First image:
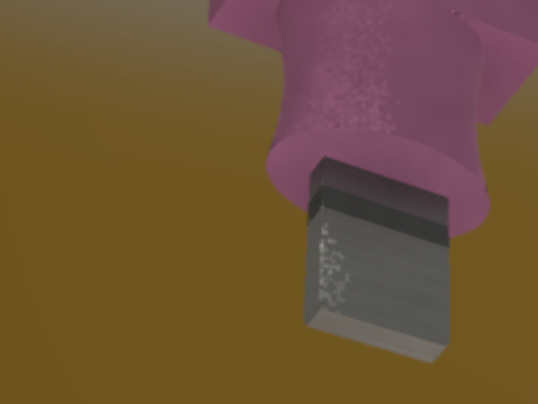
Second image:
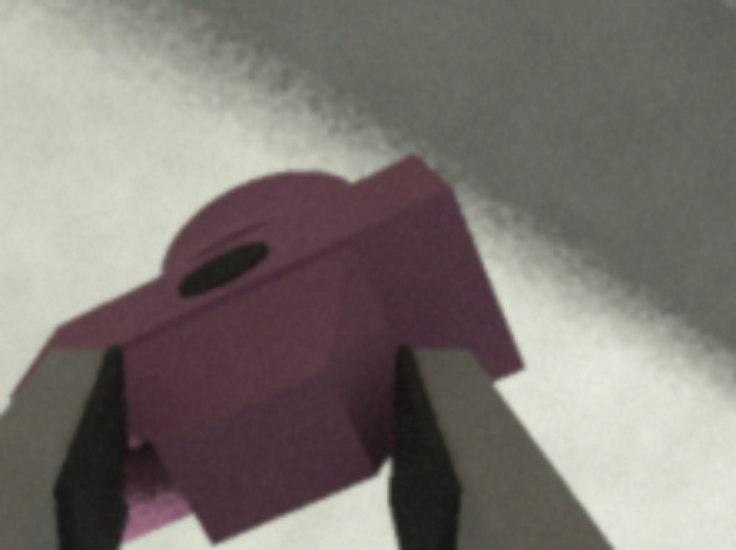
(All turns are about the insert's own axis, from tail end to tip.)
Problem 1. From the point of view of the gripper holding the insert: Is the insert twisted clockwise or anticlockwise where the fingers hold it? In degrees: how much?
Anticlockwise, 26°
